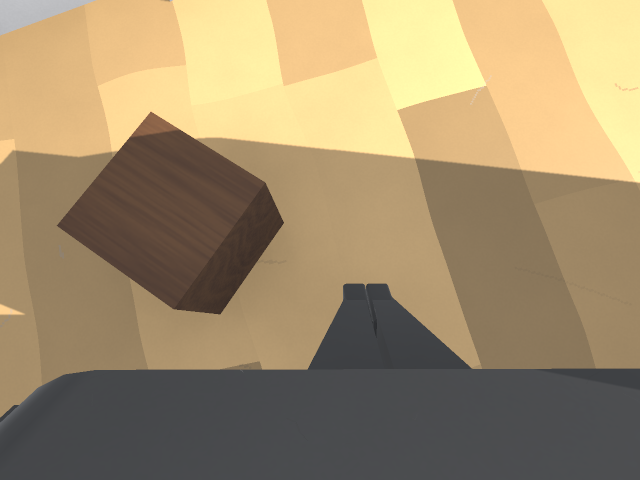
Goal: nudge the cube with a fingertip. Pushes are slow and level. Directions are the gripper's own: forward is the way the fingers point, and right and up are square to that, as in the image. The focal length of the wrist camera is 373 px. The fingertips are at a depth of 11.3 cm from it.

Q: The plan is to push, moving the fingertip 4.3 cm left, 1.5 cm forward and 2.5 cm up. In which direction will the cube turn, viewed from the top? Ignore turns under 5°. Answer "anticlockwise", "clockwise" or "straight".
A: anticlockwise
